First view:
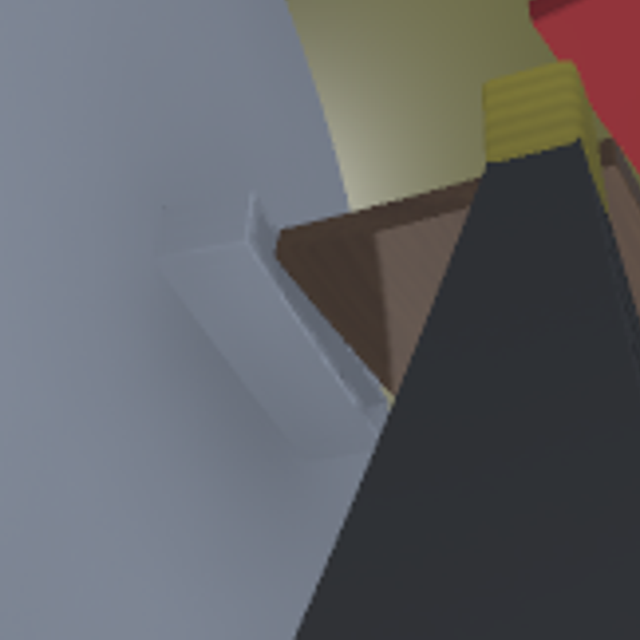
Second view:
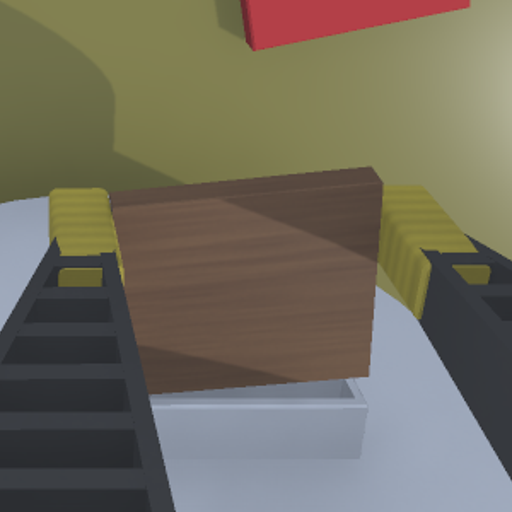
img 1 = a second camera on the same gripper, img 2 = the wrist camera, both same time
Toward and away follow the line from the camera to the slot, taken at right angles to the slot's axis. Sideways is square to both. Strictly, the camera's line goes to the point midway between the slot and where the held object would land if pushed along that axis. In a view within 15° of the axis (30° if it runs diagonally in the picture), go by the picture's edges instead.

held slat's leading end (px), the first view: (357, 342)
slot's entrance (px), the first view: (325, 330)
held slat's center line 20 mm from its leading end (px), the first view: (513, 306)
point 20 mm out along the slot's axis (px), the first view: (485, 296)
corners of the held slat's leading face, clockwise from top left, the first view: (278, 229), (429, 411), (427, 436), (272, 256)
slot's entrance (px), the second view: (230, 386)
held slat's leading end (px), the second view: (244, 377)
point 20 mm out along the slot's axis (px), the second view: (239, 290)
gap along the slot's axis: 3.5 mm
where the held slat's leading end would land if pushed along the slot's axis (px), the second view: (242, 393)
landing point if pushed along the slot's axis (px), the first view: (330, 348)
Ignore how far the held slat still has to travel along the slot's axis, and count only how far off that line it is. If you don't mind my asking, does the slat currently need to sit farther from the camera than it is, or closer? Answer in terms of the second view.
farther
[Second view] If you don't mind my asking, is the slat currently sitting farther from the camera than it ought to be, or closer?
closer
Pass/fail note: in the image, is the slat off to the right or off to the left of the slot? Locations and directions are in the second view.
Off to the right
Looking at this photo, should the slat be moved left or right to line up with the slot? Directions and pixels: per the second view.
It should be moved left.
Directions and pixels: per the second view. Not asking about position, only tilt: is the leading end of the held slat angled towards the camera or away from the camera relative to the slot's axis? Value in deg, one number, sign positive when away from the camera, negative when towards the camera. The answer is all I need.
6
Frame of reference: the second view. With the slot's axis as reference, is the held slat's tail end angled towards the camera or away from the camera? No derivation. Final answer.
towards
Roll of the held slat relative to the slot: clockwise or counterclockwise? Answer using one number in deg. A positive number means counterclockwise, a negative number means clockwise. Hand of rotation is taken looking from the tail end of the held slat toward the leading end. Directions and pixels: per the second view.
0
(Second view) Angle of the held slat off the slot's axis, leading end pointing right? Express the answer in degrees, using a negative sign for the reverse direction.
4
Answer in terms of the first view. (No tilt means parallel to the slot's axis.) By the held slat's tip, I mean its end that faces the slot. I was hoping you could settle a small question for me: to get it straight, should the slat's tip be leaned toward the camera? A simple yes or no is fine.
Yes
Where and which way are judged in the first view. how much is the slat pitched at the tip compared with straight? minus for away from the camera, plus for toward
-8°
